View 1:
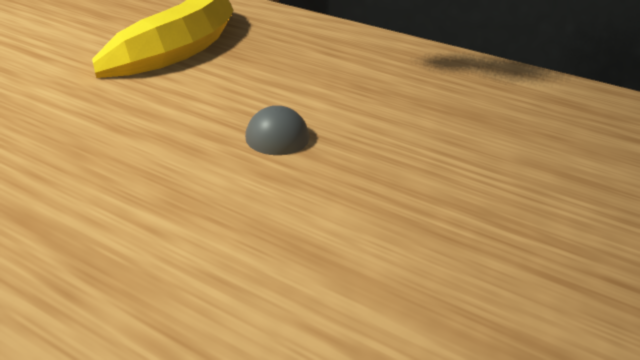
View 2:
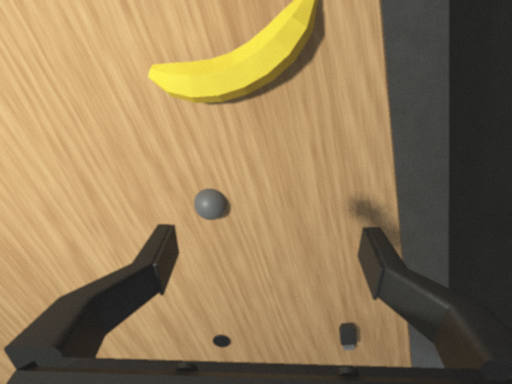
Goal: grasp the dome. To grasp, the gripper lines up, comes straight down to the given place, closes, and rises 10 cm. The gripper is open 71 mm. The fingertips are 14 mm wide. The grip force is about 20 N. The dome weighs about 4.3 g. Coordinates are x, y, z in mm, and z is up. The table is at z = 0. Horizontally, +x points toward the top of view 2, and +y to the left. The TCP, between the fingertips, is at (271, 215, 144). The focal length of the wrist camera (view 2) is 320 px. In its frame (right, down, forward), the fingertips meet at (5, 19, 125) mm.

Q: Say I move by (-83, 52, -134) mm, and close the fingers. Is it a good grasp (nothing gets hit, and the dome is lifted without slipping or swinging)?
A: No

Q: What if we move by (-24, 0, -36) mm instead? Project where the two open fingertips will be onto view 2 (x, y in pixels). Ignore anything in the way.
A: (200, 233) and (335, 235)

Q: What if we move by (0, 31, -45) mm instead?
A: (140, 184) and (277, 185)

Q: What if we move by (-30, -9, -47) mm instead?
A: (221, 231) and (347, 233)

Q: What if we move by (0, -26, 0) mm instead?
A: (243, 240) and (428, 243)
